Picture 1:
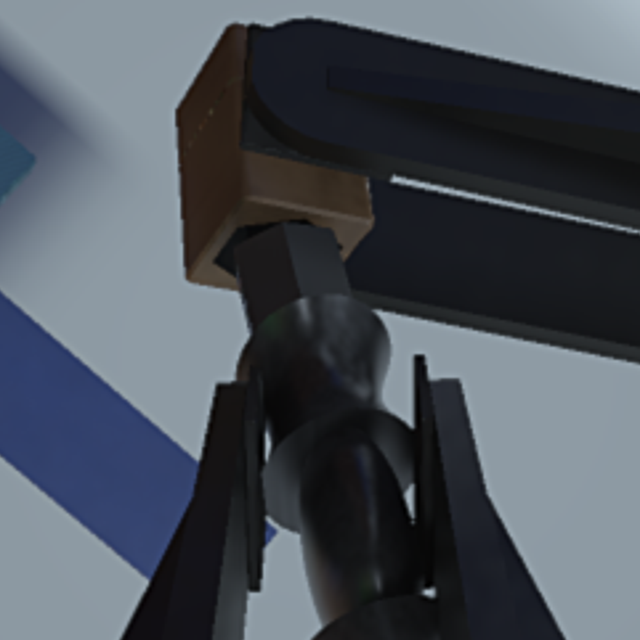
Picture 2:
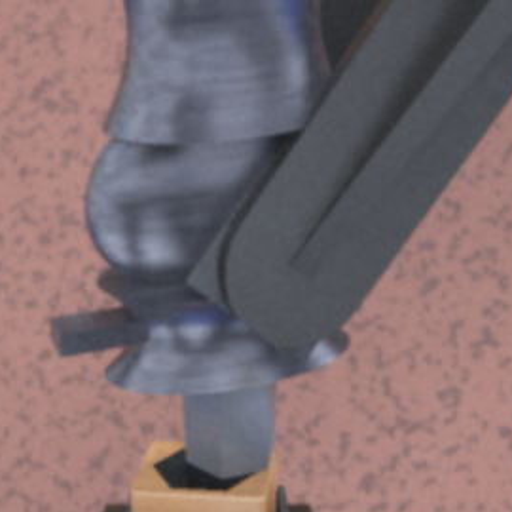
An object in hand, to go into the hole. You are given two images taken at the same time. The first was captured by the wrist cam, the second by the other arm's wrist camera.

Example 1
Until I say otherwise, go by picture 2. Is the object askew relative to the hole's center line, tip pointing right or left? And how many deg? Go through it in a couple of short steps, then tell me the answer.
Tip at [231, 453]
50 mm back along its center line: [225, 56]
If it were straight, that would be at [227, 43]
The difference has a component of 2.7 px left
At about 9.32 px/mm, that's 2.7 / 9.32 = 0.3 mm
Its rear end leans asin(0.3 / 50) = 0° that way
Answer: 0°
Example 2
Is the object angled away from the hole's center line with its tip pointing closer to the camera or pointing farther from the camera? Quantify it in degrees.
Farther, 8°
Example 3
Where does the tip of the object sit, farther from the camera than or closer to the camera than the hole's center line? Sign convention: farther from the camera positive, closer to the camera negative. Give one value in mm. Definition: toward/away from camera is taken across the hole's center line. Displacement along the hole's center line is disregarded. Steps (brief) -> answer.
Picture 2: tip at [231, 453], hole at [205, 467]
Picture 1: tip at [283, 251], hole at [277, 254]
Let g be the gap along the axis, d the offset away from picture 2's camera, and s the offset to the right in picture 2
s ≈ 3.3 mm
In picture 2 it looks 1.8 mm out along the axis: 0.89 g + 0.45 d - 0.01 s = 1.8
In picture 1 it looks 0.7 mm across the axis (right is positive): -0.95 d + 0.32 s = 0.7
Solving: g = 1.9 mm, d = 0.4 mm
Answer: 0.4
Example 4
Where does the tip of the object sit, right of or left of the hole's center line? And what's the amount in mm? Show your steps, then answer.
Tip at [231, 453], hole at [205, 467]
Gap along the axis ≈ 1.8 mm
Pushed straight in, it lands at [231, 466]
Its miss has a component of 25.5 px right
Scale that way ≈ 7.68 px/mm
Offset = 25.5 / 7.68 = 3.3 mm
Answer: Right, 3.3 mm
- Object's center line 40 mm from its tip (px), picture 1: [372, 606]
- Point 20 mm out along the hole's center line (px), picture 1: [292, 418]
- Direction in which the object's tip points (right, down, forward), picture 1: [-0.23, -0.87, 0.43]
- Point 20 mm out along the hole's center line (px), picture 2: [202, 321]
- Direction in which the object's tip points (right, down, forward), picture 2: [0.02, 0.82, 0.57]
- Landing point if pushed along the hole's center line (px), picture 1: [282, 237]
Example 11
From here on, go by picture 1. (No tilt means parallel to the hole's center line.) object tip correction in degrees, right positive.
7
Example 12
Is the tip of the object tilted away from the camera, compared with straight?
No
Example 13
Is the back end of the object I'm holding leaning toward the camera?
No.
